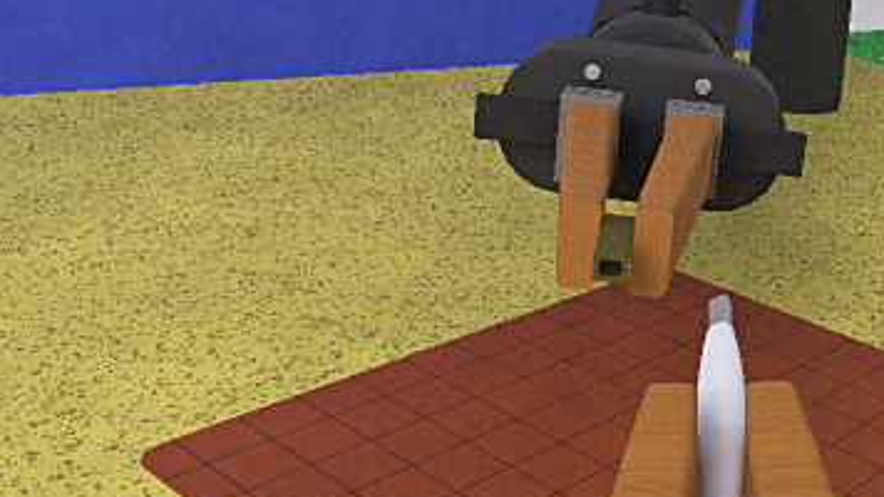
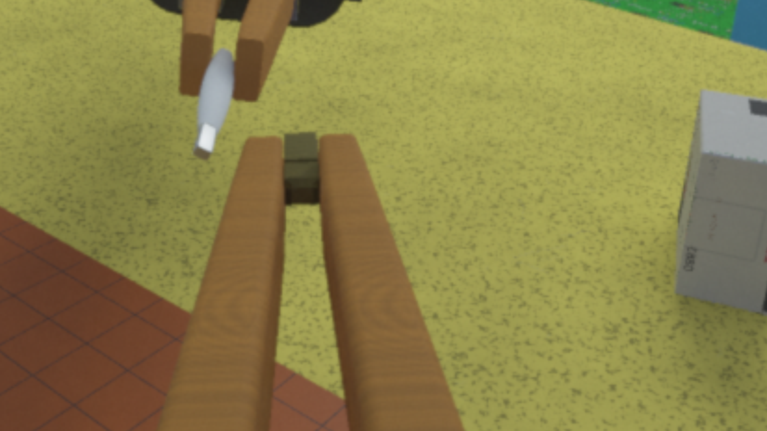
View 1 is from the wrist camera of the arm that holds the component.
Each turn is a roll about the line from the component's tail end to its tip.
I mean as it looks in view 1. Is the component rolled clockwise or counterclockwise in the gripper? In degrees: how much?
23° counterclockwise
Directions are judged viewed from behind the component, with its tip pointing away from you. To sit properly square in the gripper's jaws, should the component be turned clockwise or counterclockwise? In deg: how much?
23° clockwise
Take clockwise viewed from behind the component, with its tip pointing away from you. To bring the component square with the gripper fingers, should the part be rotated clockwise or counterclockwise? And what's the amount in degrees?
23° clockwise
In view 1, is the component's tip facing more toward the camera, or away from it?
away
